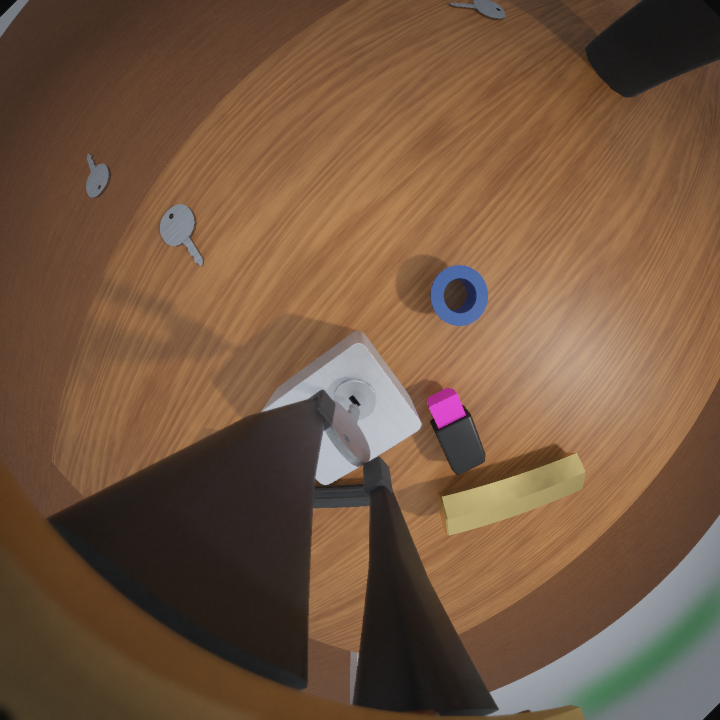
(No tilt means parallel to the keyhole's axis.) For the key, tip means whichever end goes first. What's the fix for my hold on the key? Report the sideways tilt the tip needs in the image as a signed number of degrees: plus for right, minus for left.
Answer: -6°

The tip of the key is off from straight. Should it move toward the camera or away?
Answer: toward

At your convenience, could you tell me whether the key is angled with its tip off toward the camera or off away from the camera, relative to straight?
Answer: Away
